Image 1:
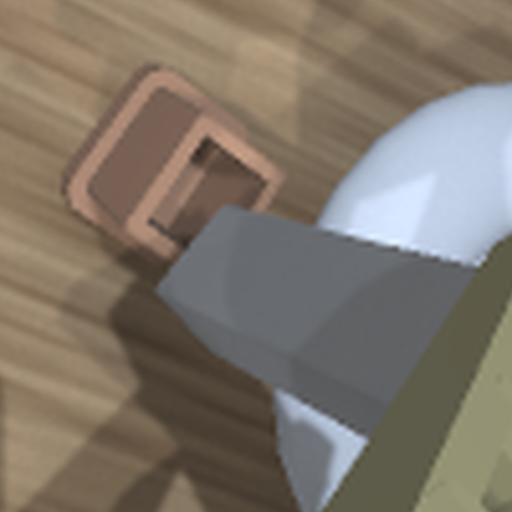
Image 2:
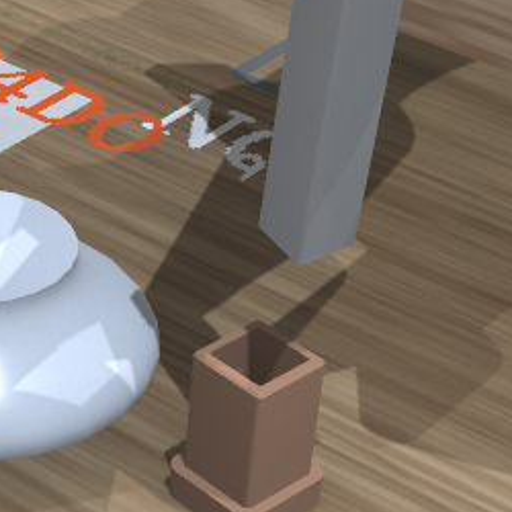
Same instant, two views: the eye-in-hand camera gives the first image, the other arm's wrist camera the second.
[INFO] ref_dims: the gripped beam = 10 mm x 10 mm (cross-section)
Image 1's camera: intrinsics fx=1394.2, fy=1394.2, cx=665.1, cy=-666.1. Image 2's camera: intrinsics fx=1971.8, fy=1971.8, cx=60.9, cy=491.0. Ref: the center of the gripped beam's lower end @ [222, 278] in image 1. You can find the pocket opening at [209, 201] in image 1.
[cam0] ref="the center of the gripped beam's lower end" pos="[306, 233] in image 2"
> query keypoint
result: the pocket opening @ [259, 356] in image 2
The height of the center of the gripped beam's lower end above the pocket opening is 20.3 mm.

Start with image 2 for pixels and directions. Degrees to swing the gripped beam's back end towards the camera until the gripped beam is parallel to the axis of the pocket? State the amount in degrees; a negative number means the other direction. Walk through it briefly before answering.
Leading end at [306, 233]
30 mm back along its center line: [337, 57]
If it were straight, that would be at [330, 37]
The difference has a component of 16.4 px nearer to the camera
At about 3.58 px/mm, that's 16.4 / 3.58 = 4.6 mm
Its back end leans asin(4.6 / 30) = 9° that way, so its leading end points further from the camera
So: -9
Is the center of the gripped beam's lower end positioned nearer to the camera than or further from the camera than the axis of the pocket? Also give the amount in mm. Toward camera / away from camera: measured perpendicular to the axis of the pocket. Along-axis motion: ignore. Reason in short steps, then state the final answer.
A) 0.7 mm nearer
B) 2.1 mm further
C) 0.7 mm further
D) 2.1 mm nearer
Image 2: leading end at [306, 233], pocket at [259, 356]
Image 1: leading end at [222, 278], pocket at [209, 201]
Let g be the gap along the axis, d the offset away from image 2's camera, and s the offset to the right in image 2
s ≈ 4.6 mm
In image 2 it looks 17.7 mm out along the axis: 0.81 g + 0.58 d - 0.01 s = 17.7
In image 1 it looks 4.6 mm across the axis (down is positive): 0.75 d + 0.66 s = 4.6
Solving: g = 20.4 mm, d = 2.1 mm
So: B
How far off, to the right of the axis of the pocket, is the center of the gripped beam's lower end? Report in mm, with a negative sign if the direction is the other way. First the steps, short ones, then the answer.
Leading end at [306, 233], pocket at [259, 356]
Gap along the axis ≈ 20.3 mm
Pushed straight in, it lands at [291, 351]
Its miss has a component of 31.4 px to the right
Scale that way ≈ 6.87 px/mm
Offset = 31.4 / 6.87 = 4.6 mm
So: 4.6
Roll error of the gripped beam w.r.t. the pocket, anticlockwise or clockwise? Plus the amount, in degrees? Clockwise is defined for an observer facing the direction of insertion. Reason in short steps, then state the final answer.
Across its leading end, its midline runs from [277, 245] to [334, 222]
Matched to the pocket, that would run from [281, 248] to [331, 218]
So it's rolled about 9° clockwise
So: Clockwise, 9 degrees
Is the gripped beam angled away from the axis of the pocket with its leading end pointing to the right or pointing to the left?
Left
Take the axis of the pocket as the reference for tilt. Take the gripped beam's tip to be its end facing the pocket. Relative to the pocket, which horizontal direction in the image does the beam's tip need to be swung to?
Right
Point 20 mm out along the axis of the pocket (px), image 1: [263, 244]
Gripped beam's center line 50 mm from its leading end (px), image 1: [389, 344]
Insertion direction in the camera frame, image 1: [-0.56, 0.26, 0.79]
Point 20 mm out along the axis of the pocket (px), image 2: [272, 240]
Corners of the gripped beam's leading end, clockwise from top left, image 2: [256, 224], [313, 201], [356, 242], [299, 266]
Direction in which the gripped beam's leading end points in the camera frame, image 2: [-0.04, 0.66, 0.75]
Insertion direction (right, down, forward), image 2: [-0.03, 0.77, 0.64]
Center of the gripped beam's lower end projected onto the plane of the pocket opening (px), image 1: [169, 231]
